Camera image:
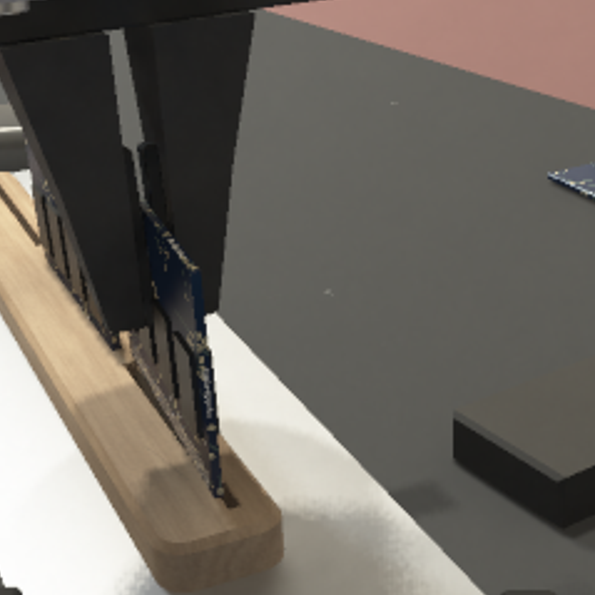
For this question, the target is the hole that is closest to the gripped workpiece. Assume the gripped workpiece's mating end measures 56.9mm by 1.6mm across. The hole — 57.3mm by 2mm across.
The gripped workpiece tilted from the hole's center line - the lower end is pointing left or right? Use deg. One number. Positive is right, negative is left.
0

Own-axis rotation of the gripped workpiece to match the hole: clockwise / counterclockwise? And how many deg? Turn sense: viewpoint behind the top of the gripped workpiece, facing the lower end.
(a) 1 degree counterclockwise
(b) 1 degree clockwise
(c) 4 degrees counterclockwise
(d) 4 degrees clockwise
c

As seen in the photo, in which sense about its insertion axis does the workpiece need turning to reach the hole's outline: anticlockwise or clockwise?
anticlockwise
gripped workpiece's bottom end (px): x=172, y=417
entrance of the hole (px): x=175, y=427
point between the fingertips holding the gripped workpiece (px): x=161, y=321
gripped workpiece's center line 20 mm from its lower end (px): x=159, y=313
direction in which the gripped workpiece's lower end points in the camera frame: [0.07, 0.84, 0.54]
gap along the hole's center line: 1.3 mm
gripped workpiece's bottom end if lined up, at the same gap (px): x=175, y=421
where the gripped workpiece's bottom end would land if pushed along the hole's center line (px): x=173, y=424
